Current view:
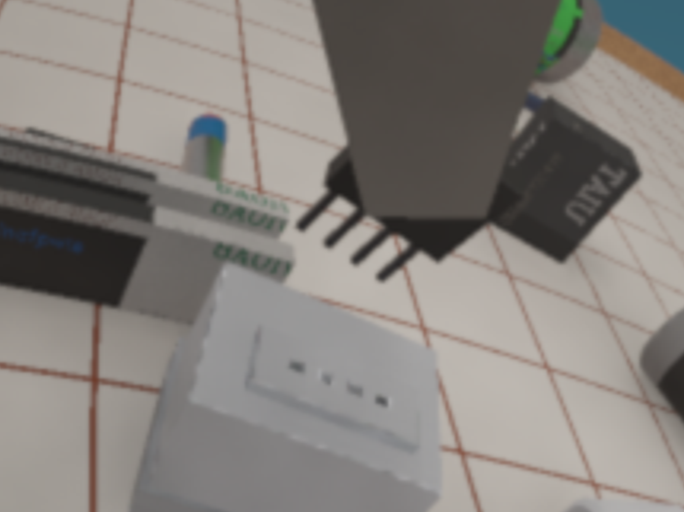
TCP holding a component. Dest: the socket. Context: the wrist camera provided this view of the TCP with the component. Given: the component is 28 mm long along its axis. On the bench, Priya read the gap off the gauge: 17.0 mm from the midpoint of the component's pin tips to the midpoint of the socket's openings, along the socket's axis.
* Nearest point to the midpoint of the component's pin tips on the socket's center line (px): (394, 306)
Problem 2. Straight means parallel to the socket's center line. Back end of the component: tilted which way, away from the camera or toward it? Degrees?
Toward the camera, 4.9°
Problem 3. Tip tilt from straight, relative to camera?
4.9° away from the camera.
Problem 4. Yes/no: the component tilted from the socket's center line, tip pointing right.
No
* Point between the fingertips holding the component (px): (426, 189)
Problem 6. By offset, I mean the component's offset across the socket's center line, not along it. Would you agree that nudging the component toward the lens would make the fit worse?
No
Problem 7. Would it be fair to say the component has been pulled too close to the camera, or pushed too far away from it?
pushed
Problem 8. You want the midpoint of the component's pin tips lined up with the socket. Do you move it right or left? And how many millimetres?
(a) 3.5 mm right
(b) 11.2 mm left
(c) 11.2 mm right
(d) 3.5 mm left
c
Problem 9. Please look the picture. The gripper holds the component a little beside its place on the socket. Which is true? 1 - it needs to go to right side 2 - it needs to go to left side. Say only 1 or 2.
1
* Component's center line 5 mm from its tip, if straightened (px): (356, 228)
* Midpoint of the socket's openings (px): (340, 383)
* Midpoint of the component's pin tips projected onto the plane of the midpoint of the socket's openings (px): (291, 331)
